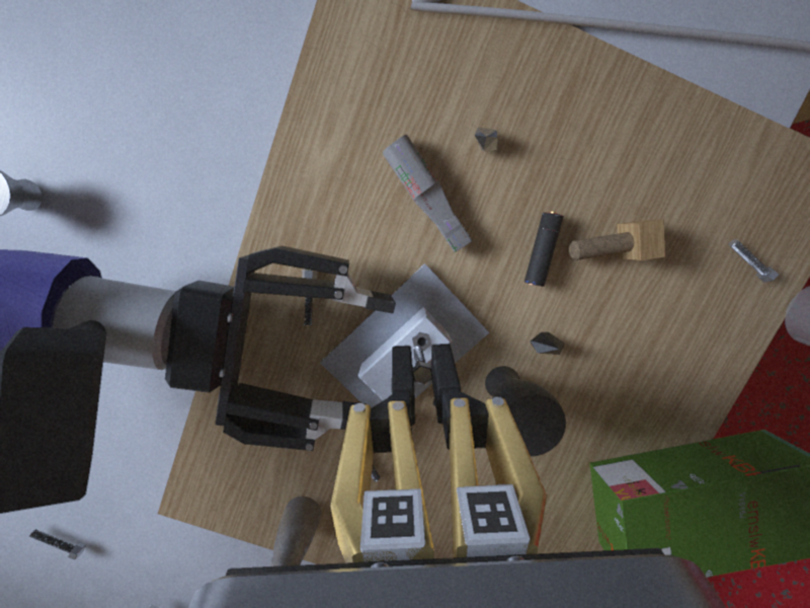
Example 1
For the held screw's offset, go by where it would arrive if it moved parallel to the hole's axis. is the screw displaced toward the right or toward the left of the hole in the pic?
toward the left
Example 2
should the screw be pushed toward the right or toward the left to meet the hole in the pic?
toward the right
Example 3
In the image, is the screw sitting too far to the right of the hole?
No
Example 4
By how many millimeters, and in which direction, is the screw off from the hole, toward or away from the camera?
2.4 mm toward the camera
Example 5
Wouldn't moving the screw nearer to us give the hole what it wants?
No
